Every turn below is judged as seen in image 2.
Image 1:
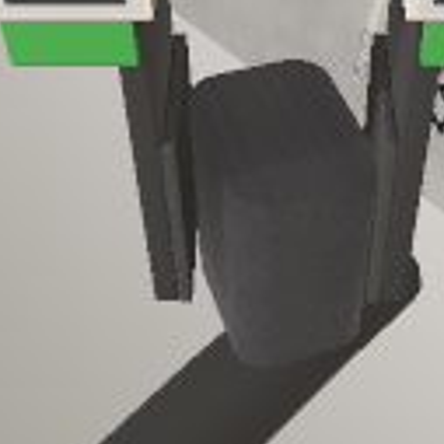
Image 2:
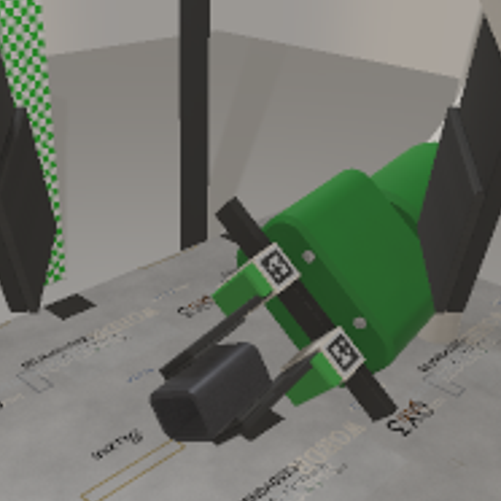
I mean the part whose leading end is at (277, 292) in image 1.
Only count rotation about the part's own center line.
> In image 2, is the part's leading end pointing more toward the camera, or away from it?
Toward

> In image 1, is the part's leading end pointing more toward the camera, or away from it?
Away

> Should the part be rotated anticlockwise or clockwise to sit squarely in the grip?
Anticlockwise

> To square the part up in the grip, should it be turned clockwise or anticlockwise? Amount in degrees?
Anticlockwise, 19°
